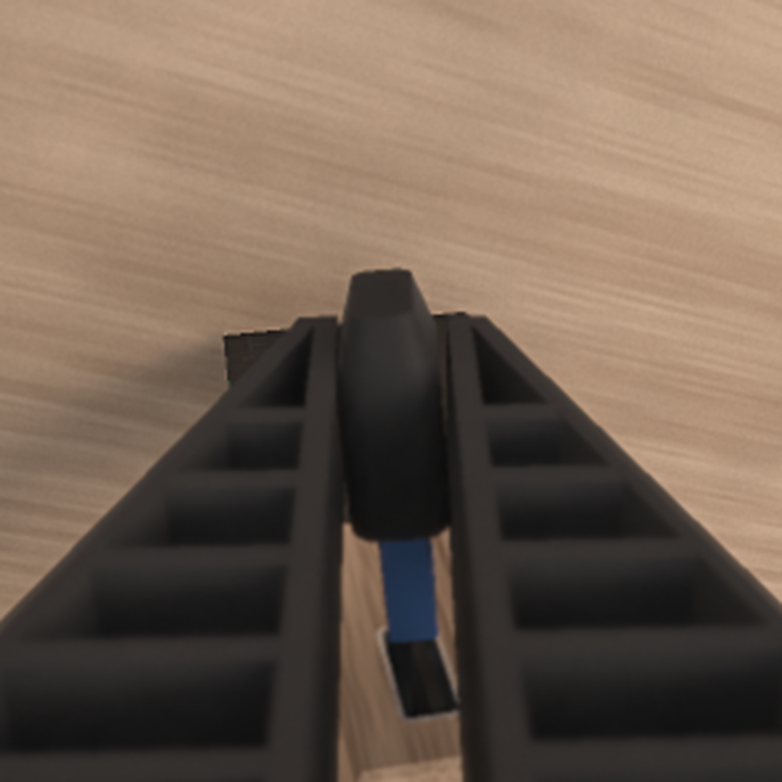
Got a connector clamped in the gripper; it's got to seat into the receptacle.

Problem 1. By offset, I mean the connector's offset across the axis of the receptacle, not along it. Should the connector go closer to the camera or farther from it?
Closer
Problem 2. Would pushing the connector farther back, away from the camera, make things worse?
Yes
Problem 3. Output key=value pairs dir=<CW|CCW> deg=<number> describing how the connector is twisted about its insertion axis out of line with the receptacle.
dir=CW deg=10
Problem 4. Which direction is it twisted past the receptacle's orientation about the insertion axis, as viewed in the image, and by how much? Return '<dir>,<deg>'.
clockwise,10
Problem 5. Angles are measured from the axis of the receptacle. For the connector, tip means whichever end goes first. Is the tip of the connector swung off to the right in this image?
Yes.
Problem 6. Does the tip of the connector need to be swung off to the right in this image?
No.
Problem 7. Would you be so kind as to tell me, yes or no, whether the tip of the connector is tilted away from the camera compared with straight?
No
